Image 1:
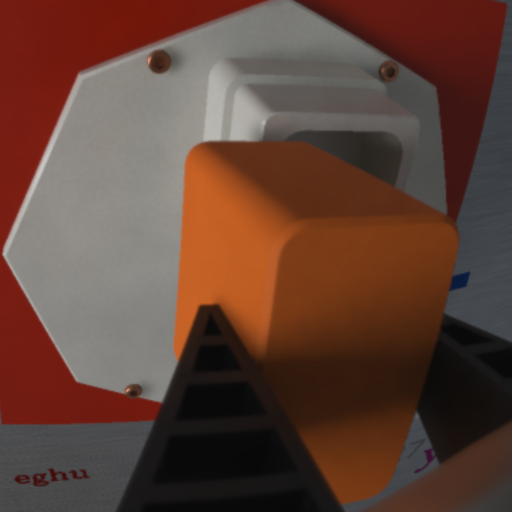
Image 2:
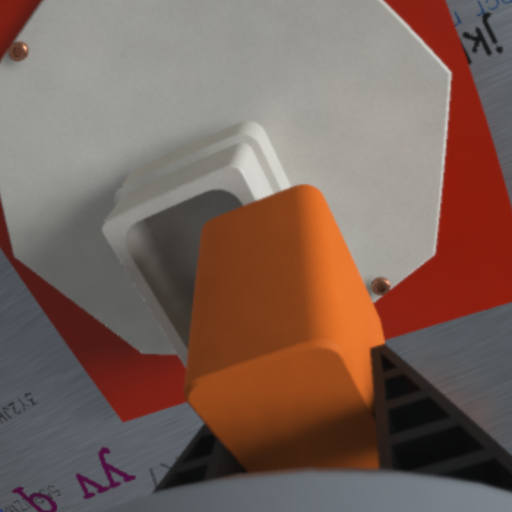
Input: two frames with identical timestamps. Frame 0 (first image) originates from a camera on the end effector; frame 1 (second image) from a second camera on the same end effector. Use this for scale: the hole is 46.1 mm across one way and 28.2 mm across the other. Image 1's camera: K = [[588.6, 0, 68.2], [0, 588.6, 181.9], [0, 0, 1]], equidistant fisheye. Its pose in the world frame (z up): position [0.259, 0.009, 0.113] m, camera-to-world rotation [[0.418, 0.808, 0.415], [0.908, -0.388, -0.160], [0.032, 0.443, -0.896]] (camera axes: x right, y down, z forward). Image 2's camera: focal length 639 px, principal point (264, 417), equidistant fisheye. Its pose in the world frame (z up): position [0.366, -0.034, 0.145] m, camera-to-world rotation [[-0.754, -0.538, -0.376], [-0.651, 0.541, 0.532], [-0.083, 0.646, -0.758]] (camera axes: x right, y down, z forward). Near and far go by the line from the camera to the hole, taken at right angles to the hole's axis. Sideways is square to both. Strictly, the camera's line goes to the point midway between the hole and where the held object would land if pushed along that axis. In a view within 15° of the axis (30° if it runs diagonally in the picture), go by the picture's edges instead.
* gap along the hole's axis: 5.9 mm
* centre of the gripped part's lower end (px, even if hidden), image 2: (297, 280)
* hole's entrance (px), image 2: (219, 293)
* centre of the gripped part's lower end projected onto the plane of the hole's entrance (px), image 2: (298, 267)

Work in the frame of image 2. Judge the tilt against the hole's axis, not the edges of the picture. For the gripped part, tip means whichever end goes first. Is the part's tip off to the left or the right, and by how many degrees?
The left, 7°

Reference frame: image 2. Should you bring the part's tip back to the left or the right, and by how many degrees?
The right, 7°
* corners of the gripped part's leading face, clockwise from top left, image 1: (189, 144), (315, 145), (289, 349), (175, 357)
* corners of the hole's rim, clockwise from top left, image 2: (115, 231), (230, 181), (315, 353), (210, 387)

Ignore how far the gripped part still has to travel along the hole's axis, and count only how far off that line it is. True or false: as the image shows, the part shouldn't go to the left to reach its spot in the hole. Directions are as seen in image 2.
False

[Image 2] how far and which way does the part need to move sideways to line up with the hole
16.0 mm left
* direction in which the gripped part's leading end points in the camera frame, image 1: [-0.02, -0.26, 0.97]
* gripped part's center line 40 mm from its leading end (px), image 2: (307, 431)
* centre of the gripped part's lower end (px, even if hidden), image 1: (245, 256)
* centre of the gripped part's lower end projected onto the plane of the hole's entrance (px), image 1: (236, 239)

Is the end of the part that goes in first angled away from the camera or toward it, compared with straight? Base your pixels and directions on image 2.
toward

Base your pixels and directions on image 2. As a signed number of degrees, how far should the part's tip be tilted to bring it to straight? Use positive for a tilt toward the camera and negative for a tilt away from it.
-9°
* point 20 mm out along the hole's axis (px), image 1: (366, 297)
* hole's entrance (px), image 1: (324, 238)
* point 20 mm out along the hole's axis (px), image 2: (205, 342)
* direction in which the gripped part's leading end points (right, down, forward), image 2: [-0.01, -0.77, 0.63]
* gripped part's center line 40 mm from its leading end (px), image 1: (336, 374)

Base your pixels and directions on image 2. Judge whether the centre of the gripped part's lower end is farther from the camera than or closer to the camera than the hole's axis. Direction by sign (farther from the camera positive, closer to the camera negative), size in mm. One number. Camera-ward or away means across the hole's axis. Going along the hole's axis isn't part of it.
-10.3

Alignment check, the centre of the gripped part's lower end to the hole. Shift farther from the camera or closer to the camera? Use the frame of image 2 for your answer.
farther

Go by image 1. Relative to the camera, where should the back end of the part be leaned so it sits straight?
Away from the camera

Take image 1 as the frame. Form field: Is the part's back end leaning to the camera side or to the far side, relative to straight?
The back end leans 9° to the camera side.
